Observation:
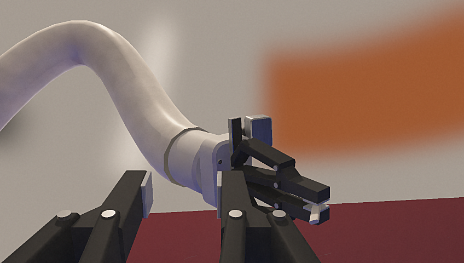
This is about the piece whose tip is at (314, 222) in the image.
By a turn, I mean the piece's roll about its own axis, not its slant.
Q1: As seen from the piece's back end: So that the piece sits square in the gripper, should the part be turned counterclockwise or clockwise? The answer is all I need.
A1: counterclockwise
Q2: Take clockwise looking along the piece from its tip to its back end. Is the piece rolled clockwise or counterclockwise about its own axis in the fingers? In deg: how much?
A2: 22° counterclockwise
